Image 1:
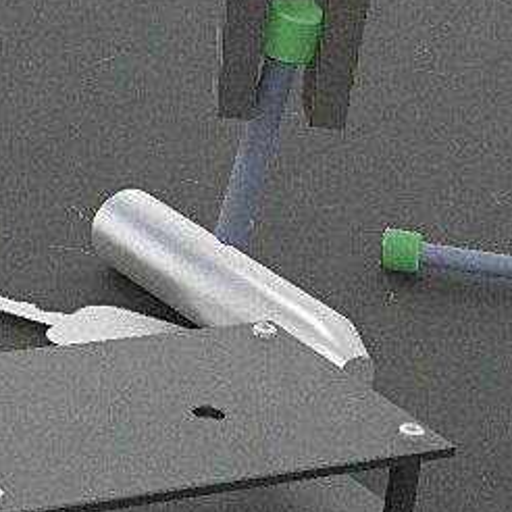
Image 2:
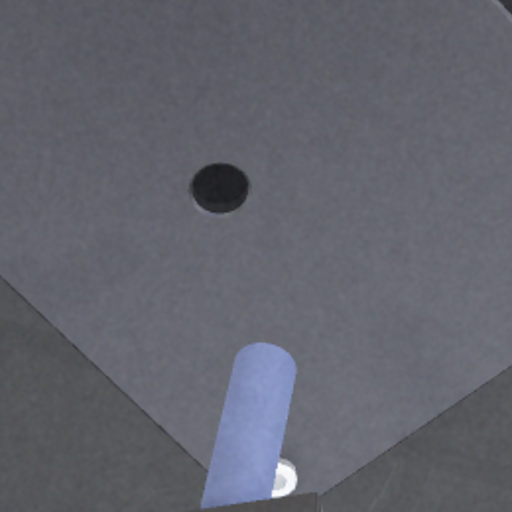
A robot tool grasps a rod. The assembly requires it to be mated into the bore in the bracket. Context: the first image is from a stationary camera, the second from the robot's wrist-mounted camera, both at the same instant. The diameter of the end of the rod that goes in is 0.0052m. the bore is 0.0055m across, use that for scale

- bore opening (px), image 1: (209, 412)
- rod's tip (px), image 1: (228, 239)
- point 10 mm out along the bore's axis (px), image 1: (216, 358)
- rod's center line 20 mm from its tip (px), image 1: (258, 138)
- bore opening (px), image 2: (220, 190)
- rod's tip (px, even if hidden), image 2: (266, 363)
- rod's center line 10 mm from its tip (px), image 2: (247, 448)
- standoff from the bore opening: 30.3 mm
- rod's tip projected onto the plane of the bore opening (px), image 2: (258, 182)
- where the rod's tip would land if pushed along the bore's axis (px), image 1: (206, 403)
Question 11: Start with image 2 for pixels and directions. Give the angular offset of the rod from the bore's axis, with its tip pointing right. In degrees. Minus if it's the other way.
10
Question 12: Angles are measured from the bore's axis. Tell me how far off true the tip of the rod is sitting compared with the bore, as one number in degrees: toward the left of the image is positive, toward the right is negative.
-10°
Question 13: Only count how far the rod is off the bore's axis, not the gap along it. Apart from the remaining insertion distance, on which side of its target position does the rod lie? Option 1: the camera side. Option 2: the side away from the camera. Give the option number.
1
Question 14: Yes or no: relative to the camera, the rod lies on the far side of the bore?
No
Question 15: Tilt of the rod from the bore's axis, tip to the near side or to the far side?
near side
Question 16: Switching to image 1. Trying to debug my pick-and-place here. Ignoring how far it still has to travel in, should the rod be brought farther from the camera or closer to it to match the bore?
Closer
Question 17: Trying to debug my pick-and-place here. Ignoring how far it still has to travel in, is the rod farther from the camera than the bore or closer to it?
Farther
